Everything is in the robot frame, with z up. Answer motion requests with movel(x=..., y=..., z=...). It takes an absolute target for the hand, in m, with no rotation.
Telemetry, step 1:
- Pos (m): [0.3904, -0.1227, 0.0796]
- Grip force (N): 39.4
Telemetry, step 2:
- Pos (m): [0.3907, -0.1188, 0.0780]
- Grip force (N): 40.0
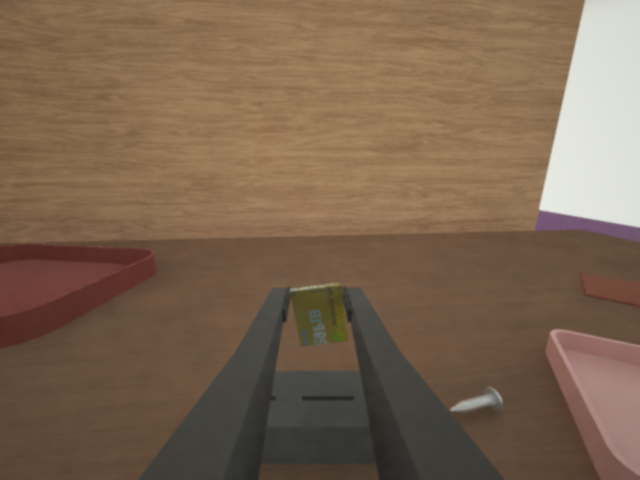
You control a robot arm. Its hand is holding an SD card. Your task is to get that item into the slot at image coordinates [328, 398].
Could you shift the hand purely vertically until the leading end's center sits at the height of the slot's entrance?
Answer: movel(x=0.3907, y=-0.1188, z=0.0585)
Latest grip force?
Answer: 40.0 N
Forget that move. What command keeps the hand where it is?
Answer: movel(x=0.3907, y=-0.1188, z=0.0780)
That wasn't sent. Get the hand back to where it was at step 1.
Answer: movel(x=0.3904, y=-0.1227, z=0.0796)
